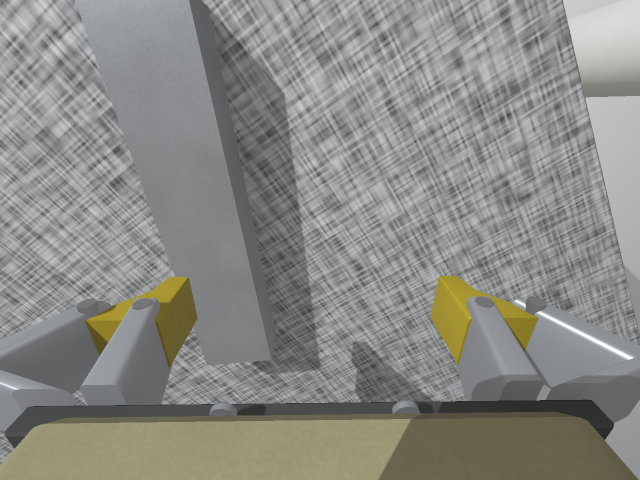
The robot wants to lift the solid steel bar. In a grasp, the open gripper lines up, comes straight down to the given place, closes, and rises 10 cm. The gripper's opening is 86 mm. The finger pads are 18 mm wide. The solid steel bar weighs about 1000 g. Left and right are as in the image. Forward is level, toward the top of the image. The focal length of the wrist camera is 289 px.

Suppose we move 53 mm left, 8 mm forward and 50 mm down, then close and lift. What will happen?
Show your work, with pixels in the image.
Open fingertips: (121, 225) and (295, 225)
Their height above the table: 7 mm
Way in: clear.
The fingers overlap it by 15 mm from their tips.
Width at the pads: 38 mm
Once gripped, the pads press on it about 5° from head-on.
Weight: about 1000 g
Center of mass: (207, 219), 6 mm horizontally from the middle of where it's gripped
The pads can hold that.
Answer: It's held firmly, and lifts cleanly.

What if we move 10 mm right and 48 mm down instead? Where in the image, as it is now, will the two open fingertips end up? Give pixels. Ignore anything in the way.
(249, 241) and (419, 240)

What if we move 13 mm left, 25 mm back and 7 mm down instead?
(179, 337) and (386, 335)

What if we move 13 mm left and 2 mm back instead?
(158, 304) and (398, 302)

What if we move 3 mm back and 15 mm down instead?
(209, 282) and (419, 281)
